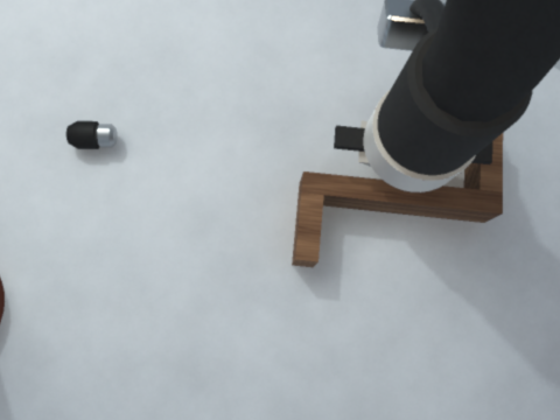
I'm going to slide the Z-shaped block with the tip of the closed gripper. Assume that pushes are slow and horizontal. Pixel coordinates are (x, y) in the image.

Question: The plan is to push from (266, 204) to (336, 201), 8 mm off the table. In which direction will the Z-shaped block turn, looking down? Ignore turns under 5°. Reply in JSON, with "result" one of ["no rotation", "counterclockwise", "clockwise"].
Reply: {"result": "no rotation"}
